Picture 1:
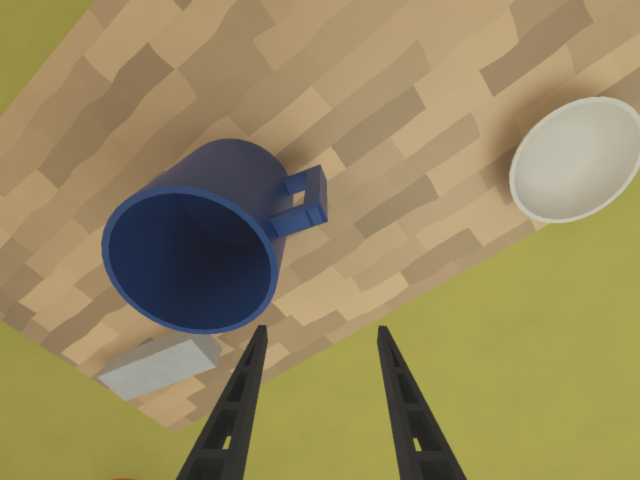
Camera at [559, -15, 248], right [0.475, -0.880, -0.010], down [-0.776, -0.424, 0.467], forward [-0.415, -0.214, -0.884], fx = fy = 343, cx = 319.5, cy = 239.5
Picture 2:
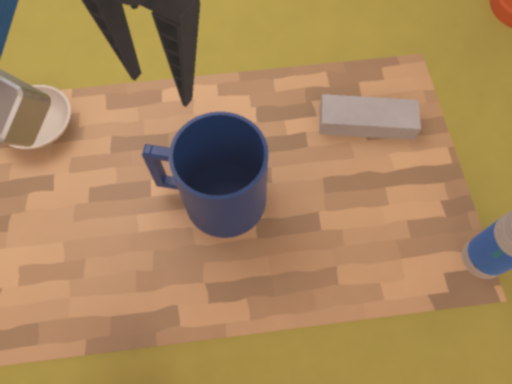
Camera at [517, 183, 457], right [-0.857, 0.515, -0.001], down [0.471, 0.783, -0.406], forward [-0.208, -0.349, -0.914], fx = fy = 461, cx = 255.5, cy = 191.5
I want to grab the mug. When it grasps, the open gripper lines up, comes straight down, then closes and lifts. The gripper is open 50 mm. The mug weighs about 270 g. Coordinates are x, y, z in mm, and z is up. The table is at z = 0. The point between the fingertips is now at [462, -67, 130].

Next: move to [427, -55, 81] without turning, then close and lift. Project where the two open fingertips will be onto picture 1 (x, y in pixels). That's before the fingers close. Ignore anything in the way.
[236, 307] and [318, 307]

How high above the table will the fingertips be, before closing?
81 mm

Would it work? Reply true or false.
false
